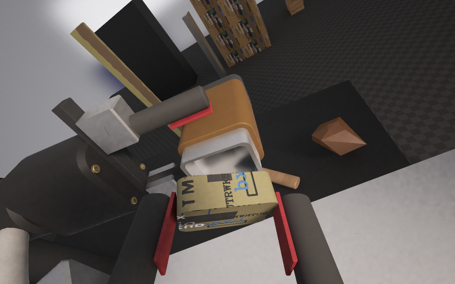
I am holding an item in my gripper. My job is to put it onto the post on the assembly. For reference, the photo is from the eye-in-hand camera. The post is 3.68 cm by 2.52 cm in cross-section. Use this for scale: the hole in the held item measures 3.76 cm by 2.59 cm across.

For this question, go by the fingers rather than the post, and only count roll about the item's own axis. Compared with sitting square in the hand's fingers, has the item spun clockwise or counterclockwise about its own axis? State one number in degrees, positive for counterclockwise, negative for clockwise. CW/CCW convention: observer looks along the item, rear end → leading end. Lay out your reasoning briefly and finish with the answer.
Across its leading end, its midline runs from [177, 191] to [262, 184]
Square in the fingers, that would run from [178, 193] to [263, 181]
So it's rolled about 8° clockwise
Answer: -8

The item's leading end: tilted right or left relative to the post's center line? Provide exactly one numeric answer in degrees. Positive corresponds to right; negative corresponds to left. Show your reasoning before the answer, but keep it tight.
Leading end at [222, 187]
10 mm back along its center line: [225, 209]
If it were straight, that would be at [222, 207]
The difference has a component of 2.7 px right
At about 2.34 px/mm, that's 2.7 / 2.34 = 1.2 mm
Its rear end leans asin(1.2 / 10) = 7° that way, so its leading end points left
Answer: -7

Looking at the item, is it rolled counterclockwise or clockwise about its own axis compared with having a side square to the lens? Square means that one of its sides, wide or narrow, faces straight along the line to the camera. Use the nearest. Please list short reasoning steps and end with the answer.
Across its leading end, its midline runs from [177, 191] to [262, 184]
Square to the camera, that would run from [178, 194] to [264, 180]
So it's rolled about 11° clockwise
Answer: Clockwise

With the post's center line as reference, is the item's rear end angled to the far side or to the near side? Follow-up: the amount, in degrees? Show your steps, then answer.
If it were straight, the item would be seen about 54° from end-on
It's seen about 67° from end-on
Its rear end leans 67 - 54 = 13° to the far side, so its leading end points to the near side
Answer: 13° to the far side

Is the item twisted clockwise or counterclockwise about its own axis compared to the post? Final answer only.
Clockwise

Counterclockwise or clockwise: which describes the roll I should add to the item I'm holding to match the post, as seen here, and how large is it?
Counterclockwise, 30°.
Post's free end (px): [222, 169]
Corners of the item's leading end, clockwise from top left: [175, 176], [271, 169], [255, 195], [179, 203]
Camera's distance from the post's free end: 10.1 cm
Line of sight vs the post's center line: 49°
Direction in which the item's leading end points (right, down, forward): [-0.15, -0.79, 0.60]
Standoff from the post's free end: 11.1 mm
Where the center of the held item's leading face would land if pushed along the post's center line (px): [221, 169]
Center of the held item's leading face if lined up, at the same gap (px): [222, 187]
